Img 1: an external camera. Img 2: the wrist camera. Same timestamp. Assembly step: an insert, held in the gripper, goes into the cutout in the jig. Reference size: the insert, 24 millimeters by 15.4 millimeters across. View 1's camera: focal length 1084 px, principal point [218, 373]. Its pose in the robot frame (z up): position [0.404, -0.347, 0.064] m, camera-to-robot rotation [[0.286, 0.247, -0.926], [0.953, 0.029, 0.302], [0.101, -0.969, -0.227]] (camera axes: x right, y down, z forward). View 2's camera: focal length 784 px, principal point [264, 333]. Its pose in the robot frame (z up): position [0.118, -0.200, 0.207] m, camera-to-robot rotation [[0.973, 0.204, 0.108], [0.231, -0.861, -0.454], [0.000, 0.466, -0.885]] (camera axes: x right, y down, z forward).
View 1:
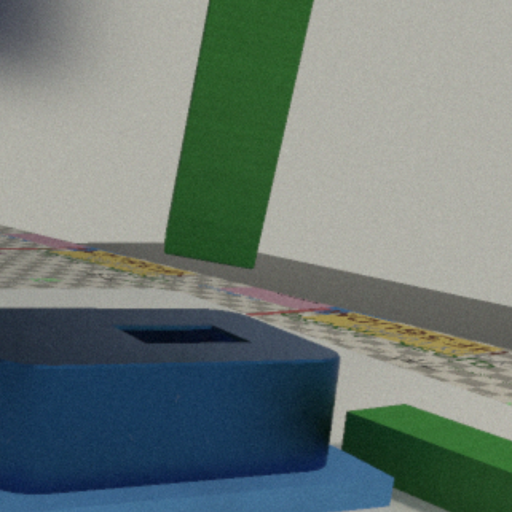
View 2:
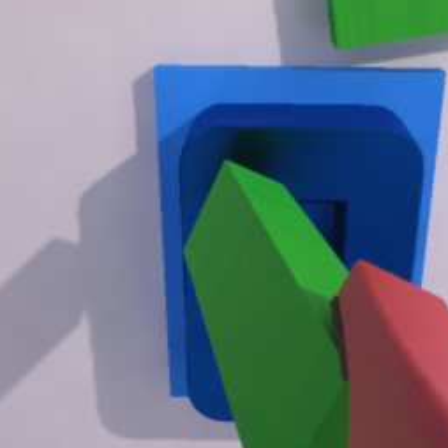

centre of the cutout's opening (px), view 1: [181, 333]
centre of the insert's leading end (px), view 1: [208, 253]
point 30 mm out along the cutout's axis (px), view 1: [192, 214]
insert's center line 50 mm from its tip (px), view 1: [246, 66]
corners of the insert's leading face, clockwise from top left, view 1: [166, 238], [248, 253], [251, 269], [165, 254]
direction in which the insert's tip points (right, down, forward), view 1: [-0.20, 0.90, 0.39]
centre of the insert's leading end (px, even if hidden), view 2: [232, 216]
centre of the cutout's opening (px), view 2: [306, 252]
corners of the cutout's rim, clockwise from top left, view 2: [272, 203], [344, 204], [338, 299], [270, 298]
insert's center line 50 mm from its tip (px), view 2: [277, 306]
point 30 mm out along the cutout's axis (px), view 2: [312, 300]
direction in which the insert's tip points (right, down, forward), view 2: [-0.20, -0.46, 0.87]
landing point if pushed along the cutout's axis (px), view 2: [234, 193]
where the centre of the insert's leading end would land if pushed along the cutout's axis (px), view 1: [201, 318]
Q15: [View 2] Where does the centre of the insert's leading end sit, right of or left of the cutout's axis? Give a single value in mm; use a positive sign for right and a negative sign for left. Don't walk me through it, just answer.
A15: -18.5
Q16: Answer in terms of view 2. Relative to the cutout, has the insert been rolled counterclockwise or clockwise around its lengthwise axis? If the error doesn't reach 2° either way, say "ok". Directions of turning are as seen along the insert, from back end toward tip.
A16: clockwise
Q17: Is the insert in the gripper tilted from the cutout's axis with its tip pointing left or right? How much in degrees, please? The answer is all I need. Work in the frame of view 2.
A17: left, 12°
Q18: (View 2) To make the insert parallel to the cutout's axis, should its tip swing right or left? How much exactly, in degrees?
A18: right, 12°
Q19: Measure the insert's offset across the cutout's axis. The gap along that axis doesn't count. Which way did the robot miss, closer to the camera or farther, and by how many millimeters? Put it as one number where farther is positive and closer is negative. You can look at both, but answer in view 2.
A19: -16.9 mm
